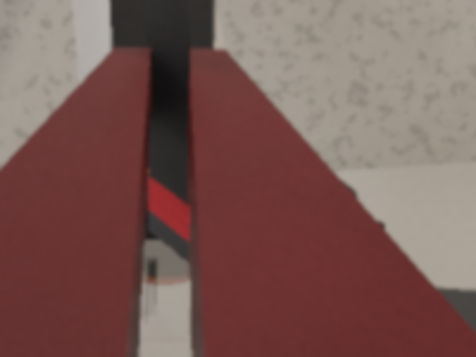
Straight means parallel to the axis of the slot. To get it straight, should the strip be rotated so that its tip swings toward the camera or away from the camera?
Away from the camera
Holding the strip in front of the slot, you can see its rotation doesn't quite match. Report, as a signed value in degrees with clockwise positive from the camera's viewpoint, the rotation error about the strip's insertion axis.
-31 degrees
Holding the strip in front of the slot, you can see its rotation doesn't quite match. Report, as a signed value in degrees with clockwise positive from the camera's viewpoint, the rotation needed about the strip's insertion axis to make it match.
+31 degrees
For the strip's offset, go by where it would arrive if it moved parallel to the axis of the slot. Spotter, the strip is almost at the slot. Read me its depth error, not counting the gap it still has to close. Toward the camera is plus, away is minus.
+1.1 mm
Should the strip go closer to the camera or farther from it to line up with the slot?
Farther
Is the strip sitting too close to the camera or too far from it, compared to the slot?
Too close
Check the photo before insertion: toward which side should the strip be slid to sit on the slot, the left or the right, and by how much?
The left, 3.1 mm
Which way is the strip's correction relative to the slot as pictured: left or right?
Left
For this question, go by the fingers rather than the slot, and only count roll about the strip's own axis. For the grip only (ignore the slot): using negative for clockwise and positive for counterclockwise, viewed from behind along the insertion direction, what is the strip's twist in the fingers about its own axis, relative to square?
31°
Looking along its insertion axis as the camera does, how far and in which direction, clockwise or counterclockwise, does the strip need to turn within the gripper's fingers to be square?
It needs to turn 31° clockwise in the fingers.
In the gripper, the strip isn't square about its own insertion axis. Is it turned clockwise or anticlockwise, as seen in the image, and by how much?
anticlockwise, 31°
